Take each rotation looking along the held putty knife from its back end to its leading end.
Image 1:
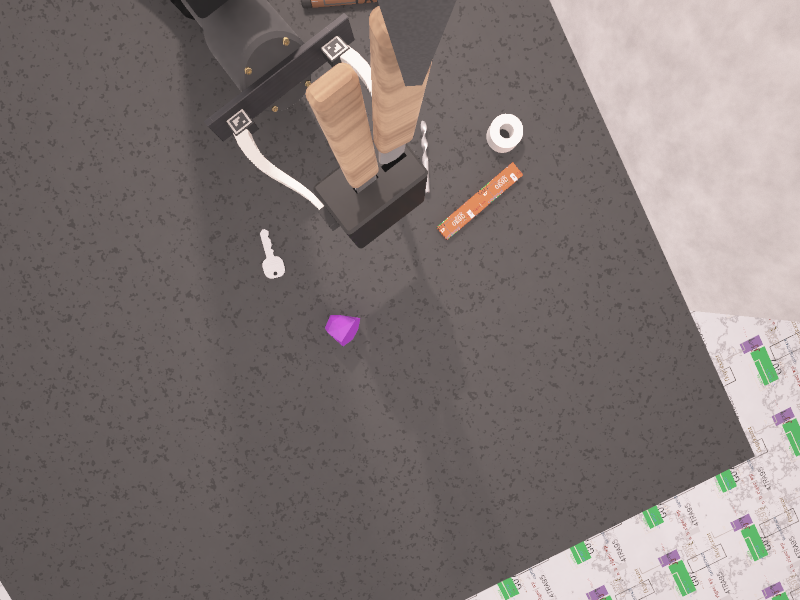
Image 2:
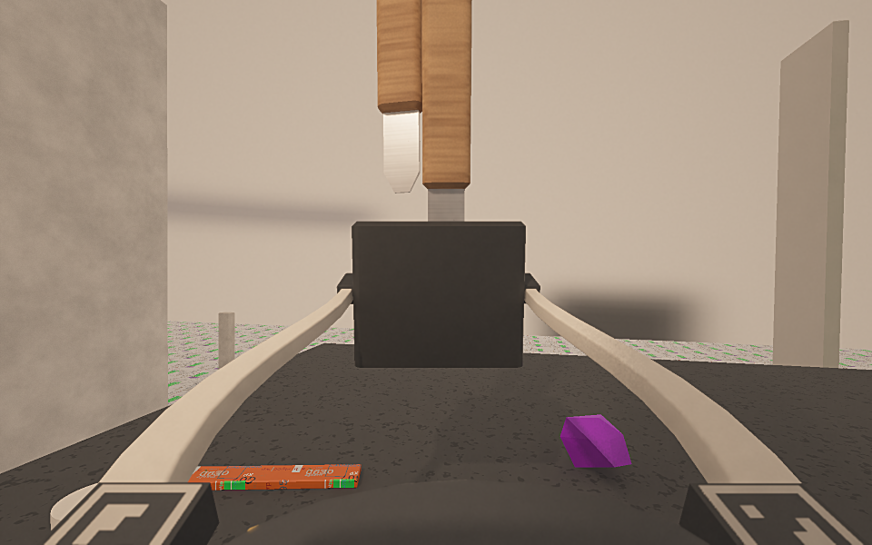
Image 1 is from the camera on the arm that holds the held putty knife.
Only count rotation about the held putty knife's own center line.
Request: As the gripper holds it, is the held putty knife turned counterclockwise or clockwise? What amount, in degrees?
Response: 25.4° counterclockwise
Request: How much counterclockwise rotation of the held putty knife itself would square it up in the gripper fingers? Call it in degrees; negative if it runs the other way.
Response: -25.4
